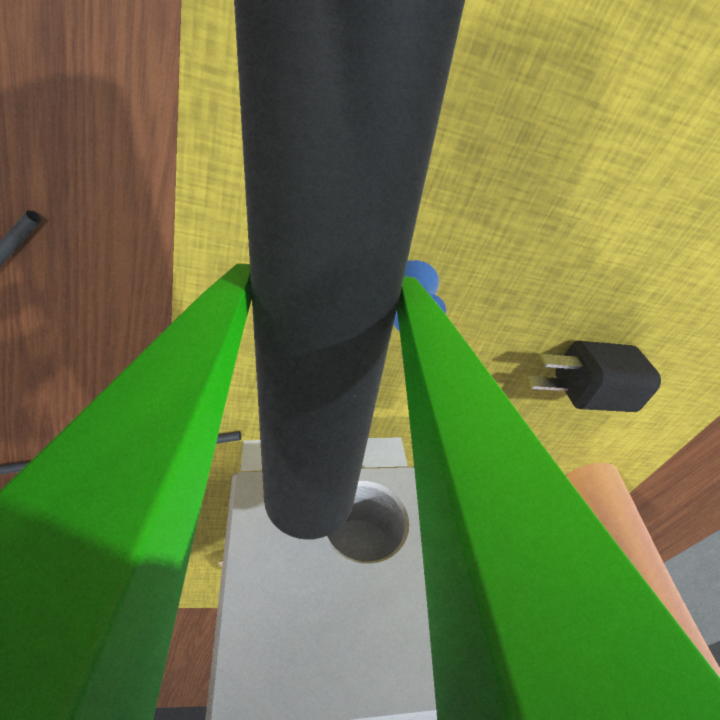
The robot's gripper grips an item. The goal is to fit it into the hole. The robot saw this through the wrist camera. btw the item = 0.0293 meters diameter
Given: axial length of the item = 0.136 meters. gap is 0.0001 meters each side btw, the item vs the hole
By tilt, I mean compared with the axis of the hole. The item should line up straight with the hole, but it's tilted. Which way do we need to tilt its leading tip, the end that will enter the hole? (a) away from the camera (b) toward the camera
b
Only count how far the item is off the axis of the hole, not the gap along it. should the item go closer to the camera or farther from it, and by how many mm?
farther from the camera, 4.9 mm
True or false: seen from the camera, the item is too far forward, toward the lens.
True
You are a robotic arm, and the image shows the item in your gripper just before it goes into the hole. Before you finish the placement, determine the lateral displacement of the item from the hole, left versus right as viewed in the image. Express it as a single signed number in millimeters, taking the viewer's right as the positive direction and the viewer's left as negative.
-20.0 mm
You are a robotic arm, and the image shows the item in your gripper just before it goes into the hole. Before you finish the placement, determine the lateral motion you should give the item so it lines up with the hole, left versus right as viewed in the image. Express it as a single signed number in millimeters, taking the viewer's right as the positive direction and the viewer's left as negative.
+20.0 mm
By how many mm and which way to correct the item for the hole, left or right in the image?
20.0 mm right
